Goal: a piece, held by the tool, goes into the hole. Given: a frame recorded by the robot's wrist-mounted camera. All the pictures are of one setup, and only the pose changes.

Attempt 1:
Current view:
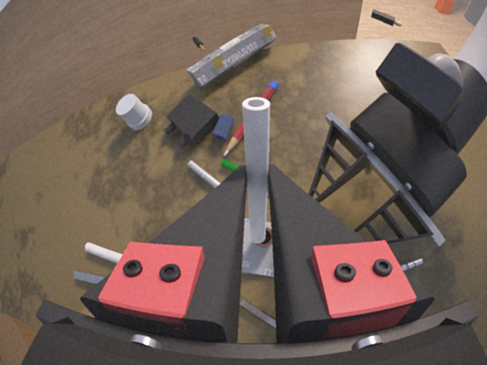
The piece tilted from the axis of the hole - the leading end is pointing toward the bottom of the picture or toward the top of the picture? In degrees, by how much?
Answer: 26.2° down
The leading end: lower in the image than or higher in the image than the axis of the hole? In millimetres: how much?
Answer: 0.3 mm lower
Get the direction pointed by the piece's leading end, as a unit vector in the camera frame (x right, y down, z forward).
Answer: [0.05, 0.68, 0.73]

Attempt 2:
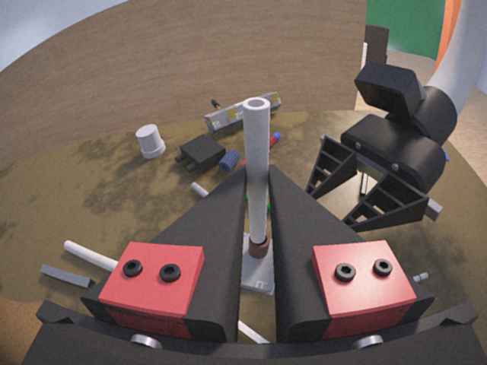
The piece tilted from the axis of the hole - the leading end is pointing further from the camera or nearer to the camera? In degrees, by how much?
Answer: 1.0° further
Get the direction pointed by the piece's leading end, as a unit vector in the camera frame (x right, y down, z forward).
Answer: [0.05, 0.68, 0.73]

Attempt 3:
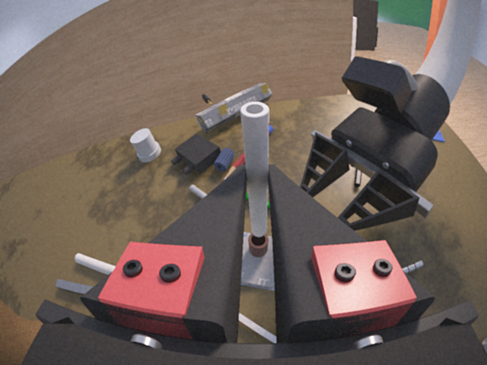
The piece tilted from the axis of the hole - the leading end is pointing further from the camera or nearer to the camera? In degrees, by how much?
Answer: 1.0° further
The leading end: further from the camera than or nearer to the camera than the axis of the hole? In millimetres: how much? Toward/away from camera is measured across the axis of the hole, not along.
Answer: 2.6 mm further
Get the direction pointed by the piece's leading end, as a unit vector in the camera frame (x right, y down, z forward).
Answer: [0.07, 0.61, 0.79]

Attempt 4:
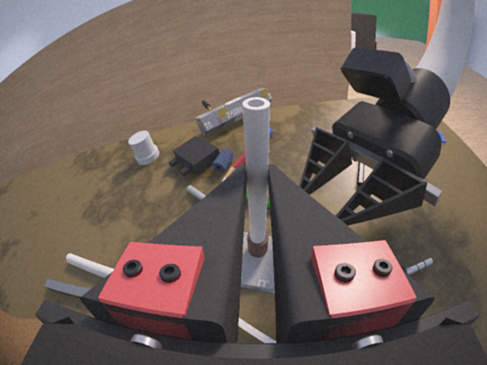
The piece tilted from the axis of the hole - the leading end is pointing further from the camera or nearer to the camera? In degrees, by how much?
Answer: 0.0°
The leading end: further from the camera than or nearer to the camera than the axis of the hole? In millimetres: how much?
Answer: 0.0 mm
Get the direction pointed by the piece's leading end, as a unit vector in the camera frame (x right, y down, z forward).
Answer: [0.05, 0.68, 0.73]

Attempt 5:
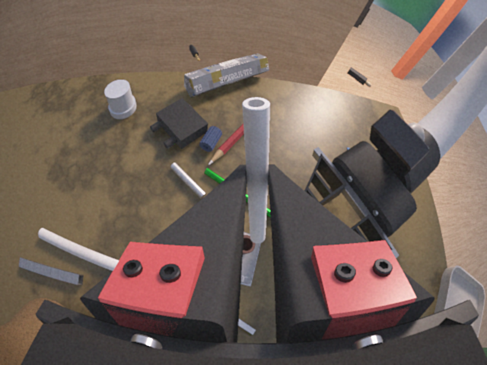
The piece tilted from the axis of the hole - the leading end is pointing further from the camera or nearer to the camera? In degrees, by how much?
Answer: 10.4° further
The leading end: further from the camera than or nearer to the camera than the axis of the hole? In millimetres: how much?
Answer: 1.0 mm further
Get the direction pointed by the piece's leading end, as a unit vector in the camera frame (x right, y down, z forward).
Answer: [0.05, 0.68, 0.73]

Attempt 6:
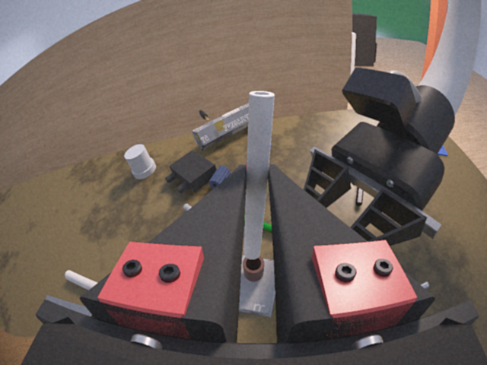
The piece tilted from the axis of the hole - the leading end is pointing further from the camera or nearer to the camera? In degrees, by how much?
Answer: 13.3° nearer
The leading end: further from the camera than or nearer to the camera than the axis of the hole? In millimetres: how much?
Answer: 2.3 mm further
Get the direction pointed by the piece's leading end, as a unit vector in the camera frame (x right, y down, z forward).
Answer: [-0.02, 0.83, 0.56]
